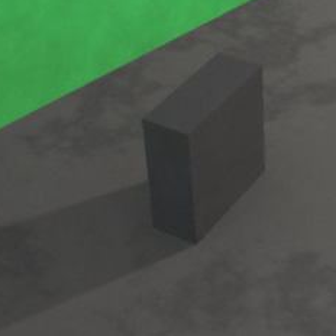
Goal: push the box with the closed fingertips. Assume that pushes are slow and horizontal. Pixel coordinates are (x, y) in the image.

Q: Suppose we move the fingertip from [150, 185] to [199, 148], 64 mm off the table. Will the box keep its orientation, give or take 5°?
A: No

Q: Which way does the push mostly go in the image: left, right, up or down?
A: right
